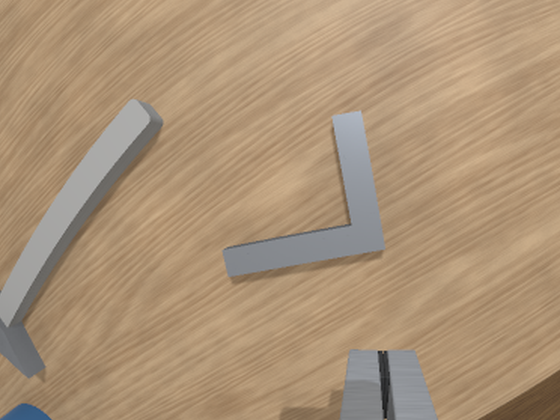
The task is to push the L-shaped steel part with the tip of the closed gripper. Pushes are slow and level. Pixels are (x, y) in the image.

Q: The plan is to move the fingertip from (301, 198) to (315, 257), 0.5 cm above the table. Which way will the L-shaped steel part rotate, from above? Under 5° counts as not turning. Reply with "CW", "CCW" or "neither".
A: CCW
